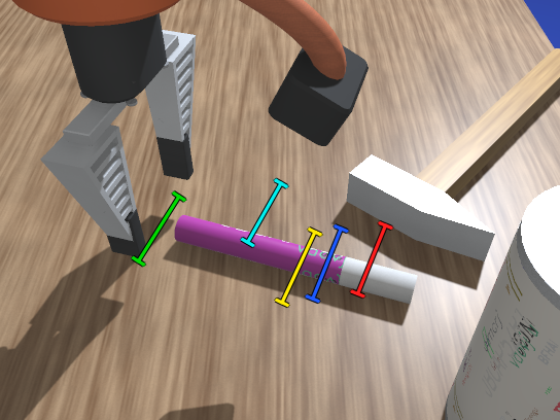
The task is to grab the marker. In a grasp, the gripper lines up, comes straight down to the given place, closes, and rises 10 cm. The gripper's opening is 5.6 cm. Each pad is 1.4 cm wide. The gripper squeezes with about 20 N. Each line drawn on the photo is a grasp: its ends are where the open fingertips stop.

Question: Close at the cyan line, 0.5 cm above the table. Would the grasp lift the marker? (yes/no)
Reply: no
